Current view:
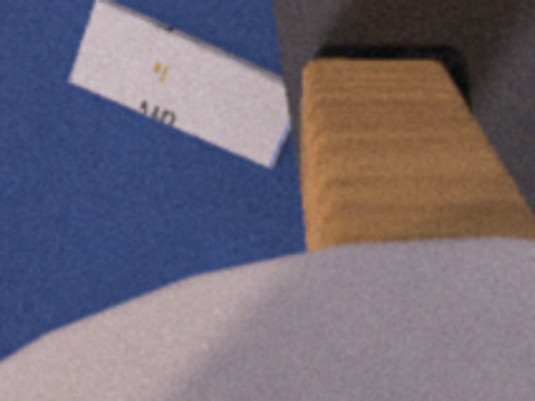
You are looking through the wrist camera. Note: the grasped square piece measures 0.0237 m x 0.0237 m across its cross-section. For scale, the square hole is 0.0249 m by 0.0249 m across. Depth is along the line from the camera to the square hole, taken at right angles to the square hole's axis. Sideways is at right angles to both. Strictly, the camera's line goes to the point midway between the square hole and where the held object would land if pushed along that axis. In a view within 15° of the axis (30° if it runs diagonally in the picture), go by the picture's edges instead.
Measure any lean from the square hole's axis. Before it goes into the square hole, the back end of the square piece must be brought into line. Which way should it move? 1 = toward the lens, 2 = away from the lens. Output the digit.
2
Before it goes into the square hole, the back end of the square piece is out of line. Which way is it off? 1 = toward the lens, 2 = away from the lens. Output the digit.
1
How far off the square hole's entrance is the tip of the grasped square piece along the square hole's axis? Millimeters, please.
5.7 mm
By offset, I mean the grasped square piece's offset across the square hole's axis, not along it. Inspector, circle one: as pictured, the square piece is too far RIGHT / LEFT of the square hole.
Left
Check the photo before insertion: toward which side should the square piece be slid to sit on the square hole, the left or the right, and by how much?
The right, 2.5 mm
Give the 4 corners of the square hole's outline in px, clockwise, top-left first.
(315, 48), (462, 49), (470, 175), (332, 173)
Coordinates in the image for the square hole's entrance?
(395, 113)
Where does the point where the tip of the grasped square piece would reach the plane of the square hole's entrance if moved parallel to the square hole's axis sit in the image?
(380, 112)
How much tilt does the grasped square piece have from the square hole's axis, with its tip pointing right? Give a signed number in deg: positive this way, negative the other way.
-10.0
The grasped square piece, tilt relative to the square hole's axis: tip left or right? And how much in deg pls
10.0° left
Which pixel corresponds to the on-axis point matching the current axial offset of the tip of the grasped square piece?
(389, 129)
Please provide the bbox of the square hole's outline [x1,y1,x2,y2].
[315, 48, 470, 175]
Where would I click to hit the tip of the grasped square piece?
(373, 128)
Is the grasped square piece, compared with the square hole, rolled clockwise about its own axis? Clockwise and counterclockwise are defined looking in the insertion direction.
Yes
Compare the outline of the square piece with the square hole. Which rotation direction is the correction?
Counterclockwise
